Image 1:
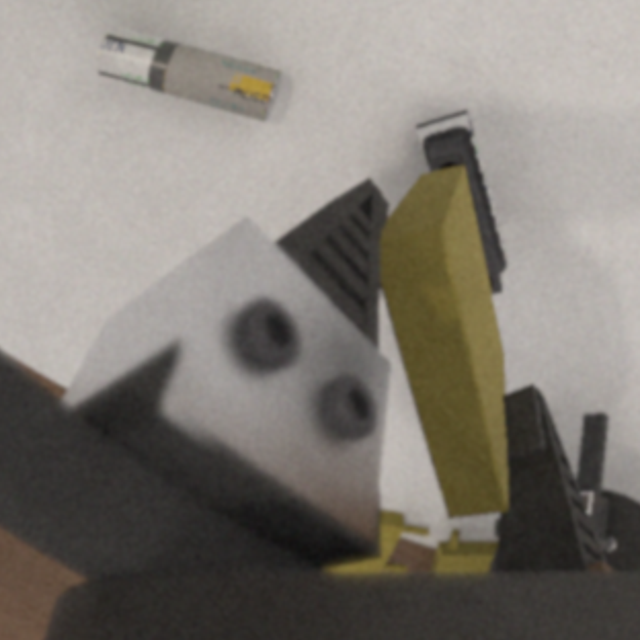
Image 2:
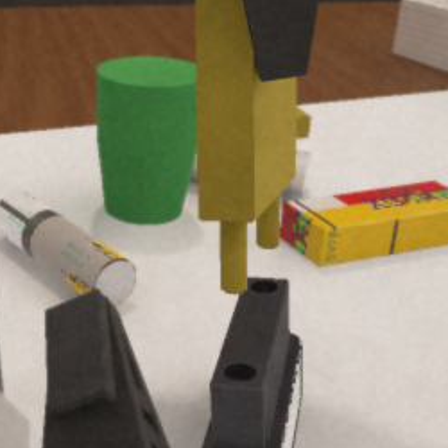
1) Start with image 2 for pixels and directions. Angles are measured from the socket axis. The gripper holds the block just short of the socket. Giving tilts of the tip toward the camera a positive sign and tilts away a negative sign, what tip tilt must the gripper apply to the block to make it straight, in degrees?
-11°
